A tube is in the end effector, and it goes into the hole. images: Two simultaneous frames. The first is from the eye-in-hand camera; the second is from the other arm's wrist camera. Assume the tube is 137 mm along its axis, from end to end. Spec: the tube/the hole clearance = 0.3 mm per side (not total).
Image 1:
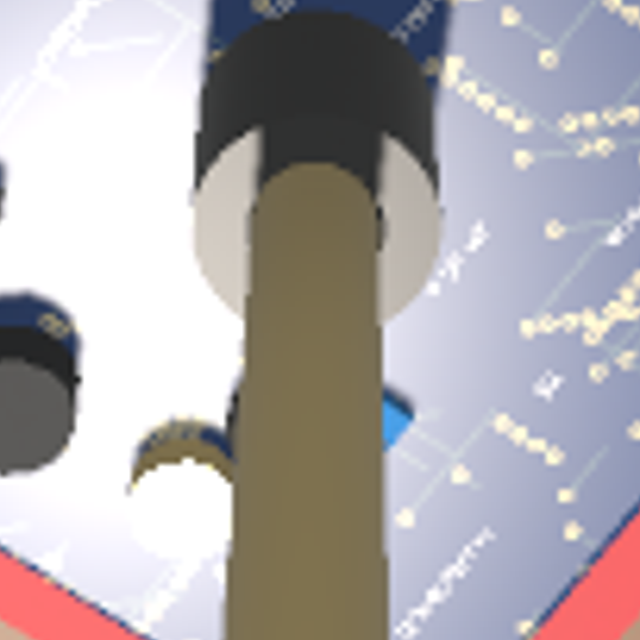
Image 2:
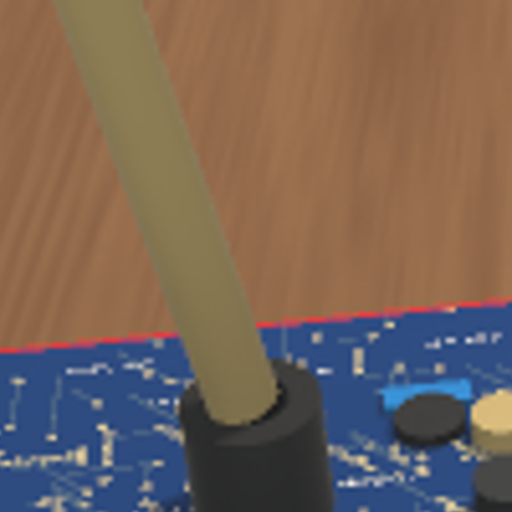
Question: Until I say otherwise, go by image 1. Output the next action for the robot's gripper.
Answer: Tilt the tube's tail end 10.4° further from the camera, pivoting on its tip. Shift the tube 0.7 mm further from the camera. Then slide it straight in.
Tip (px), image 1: (314, 224)
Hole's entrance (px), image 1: (316, 229)
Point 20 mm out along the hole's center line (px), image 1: (316, 443)
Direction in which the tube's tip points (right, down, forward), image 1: [0.01, -0.09, 1.00]
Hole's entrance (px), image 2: (249, 400)
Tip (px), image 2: (242, 397)
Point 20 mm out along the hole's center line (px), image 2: (222, 213)
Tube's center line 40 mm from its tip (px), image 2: (113, 44)
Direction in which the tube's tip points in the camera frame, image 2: [0.17, 0.79, 0.58]
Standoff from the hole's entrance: 0.7 mm
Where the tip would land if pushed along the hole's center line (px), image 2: (243, 404)
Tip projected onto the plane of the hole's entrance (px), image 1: (314, 217)
